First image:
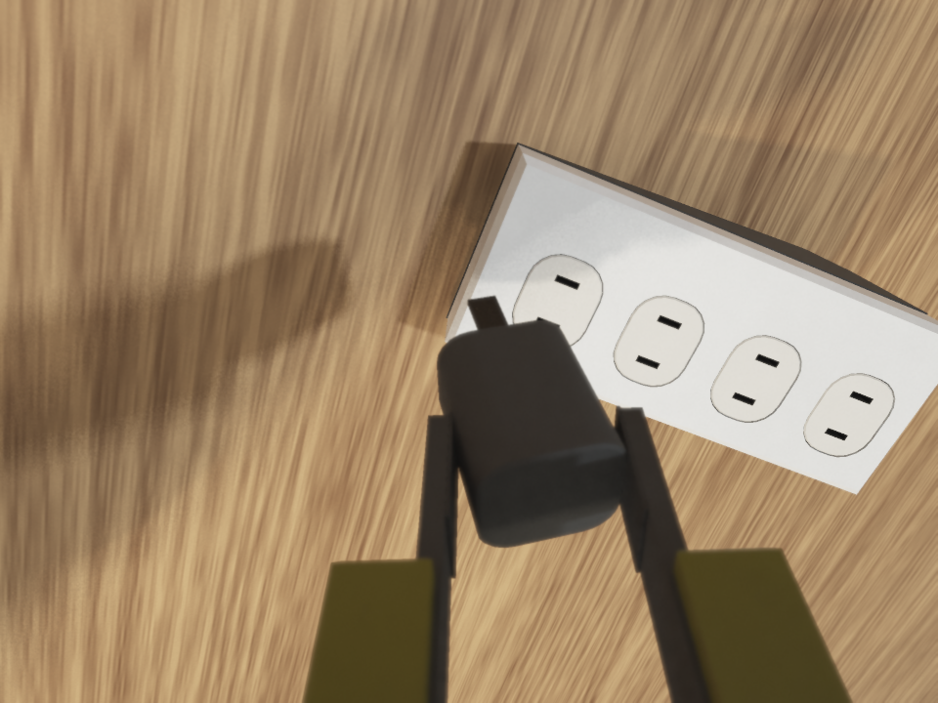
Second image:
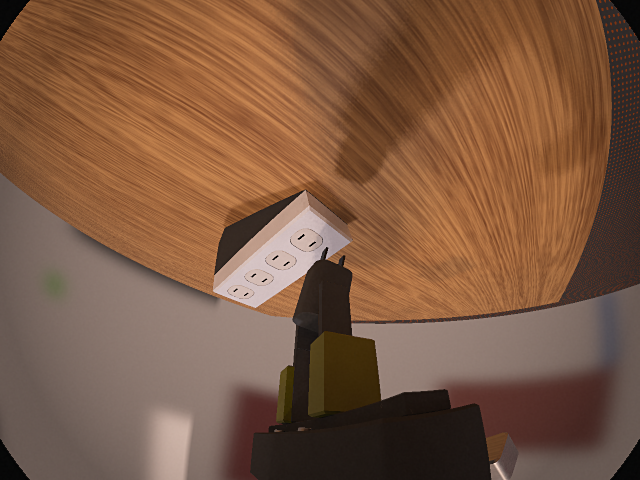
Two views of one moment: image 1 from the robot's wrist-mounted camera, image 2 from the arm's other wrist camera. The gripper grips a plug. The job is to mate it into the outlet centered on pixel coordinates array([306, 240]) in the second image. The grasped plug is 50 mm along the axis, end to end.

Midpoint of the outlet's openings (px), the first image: (557, 303)
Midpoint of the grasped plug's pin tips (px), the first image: (481, 321)
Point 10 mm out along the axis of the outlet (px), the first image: (561, 315)
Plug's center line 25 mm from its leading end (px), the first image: (512, 398)
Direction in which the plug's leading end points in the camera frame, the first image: [-0.23, -0.64, 0.73]
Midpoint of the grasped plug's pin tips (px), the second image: (334, 253)
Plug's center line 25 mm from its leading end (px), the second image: (326, 285)
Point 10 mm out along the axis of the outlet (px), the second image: (308, 250)
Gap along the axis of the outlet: 0.030 m
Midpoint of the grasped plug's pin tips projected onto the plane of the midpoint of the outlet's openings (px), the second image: (325, 223)
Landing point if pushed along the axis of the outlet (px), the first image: (481, 282)

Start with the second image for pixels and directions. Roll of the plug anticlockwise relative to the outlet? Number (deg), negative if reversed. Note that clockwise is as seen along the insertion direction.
25

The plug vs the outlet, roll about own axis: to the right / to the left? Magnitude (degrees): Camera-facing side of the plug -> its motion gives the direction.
Left, 25°

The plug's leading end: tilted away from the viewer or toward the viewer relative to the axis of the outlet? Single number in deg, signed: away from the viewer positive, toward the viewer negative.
-1

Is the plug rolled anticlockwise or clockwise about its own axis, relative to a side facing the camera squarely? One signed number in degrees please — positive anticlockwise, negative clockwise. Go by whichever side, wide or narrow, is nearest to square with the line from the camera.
-19

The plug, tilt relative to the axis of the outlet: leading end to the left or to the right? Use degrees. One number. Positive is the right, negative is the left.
24

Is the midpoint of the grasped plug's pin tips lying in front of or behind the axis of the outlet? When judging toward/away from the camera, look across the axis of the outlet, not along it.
In front

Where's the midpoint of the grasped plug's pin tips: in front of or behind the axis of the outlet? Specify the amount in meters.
In front, 0.013 m
